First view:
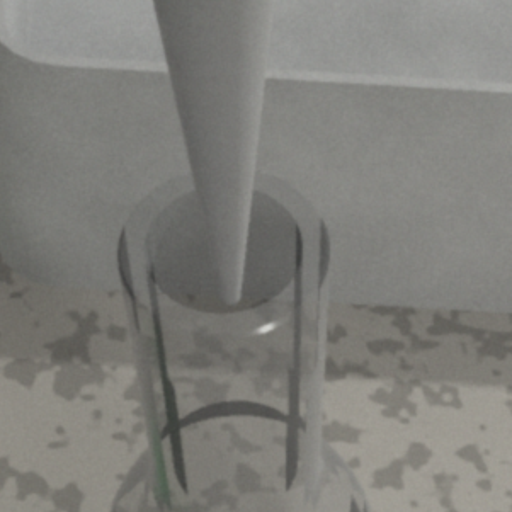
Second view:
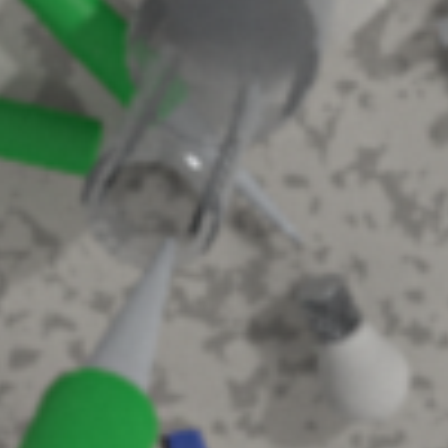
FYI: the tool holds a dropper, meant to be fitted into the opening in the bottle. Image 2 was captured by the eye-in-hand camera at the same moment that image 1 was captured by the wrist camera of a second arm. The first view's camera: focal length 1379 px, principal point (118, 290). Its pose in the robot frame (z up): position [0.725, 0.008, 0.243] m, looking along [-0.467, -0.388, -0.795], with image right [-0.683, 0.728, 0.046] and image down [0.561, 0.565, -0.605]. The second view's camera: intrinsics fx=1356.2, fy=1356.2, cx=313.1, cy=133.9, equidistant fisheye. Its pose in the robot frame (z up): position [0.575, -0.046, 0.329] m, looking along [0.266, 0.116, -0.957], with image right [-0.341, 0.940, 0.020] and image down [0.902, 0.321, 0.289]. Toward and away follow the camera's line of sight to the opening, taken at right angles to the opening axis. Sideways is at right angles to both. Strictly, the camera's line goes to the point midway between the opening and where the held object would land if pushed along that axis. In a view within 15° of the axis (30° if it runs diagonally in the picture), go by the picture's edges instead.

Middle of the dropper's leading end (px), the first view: (229, 296)
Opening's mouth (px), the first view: (222, 247)
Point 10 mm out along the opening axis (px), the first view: (219, 187)
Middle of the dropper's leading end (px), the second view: (170, 242)
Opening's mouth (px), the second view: (150, 209)
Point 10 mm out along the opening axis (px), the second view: (136, 238)
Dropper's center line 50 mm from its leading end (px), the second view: (95, 426)
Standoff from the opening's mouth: 0.2 mm
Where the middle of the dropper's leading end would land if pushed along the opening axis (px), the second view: (170, 242)
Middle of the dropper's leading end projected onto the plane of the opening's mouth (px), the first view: (230, 297)
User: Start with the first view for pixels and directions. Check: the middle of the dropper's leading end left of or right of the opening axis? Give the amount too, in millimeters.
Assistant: Right, 0.4 mm
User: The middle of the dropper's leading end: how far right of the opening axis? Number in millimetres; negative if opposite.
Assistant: 0.4
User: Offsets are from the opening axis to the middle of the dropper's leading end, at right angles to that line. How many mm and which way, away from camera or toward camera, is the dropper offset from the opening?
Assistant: 6.2 mm toward the camera.
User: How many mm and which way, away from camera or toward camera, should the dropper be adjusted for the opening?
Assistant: 6.2 mm away from the camera.
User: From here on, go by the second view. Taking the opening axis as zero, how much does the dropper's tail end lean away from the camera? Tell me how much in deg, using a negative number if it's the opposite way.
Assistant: 0.0
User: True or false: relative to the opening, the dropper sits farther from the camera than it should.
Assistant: True
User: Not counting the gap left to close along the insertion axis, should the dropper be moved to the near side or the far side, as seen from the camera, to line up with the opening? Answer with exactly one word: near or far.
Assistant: near
